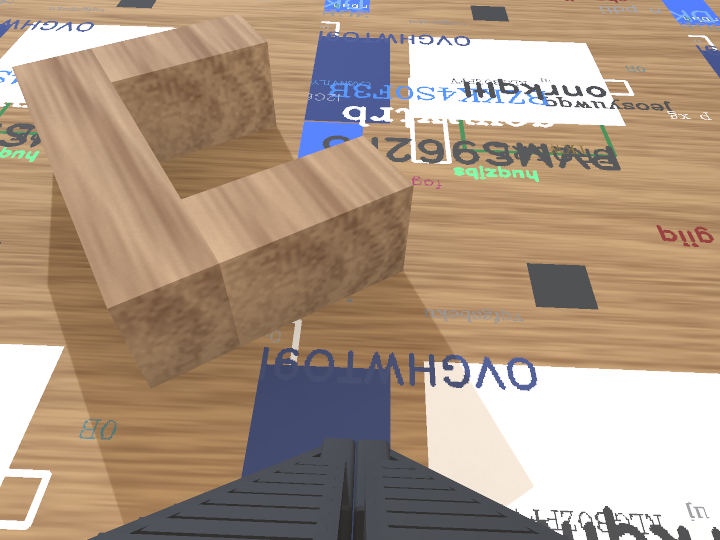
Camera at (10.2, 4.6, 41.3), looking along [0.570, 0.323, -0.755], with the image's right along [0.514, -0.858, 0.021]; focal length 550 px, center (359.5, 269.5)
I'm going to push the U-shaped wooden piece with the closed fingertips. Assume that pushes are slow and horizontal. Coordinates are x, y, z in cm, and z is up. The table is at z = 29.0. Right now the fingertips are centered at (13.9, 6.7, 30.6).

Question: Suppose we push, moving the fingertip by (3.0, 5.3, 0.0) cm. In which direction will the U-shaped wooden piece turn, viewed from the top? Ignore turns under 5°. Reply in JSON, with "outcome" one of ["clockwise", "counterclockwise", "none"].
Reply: {"outcome": "none"}
